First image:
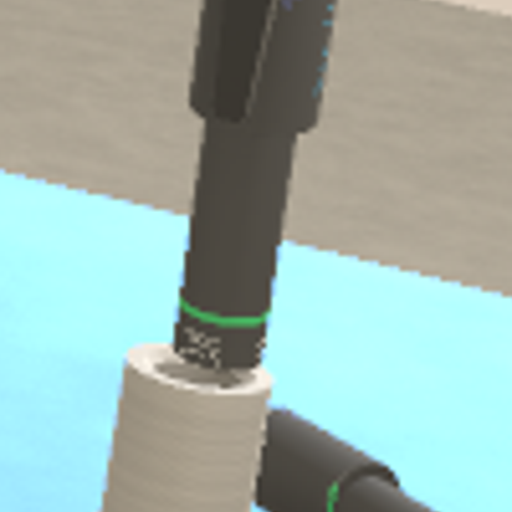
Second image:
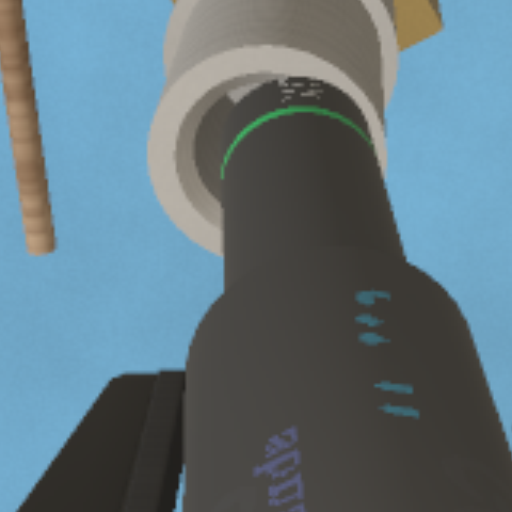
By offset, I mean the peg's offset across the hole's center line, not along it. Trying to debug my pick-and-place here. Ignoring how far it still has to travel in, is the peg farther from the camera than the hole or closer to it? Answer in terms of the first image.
Closer
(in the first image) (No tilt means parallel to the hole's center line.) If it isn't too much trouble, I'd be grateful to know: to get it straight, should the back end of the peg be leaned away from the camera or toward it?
Away
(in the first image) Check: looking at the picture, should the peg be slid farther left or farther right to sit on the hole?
Farther left
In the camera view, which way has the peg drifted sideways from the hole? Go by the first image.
To the right
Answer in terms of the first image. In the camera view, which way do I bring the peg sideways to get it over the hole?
To the left
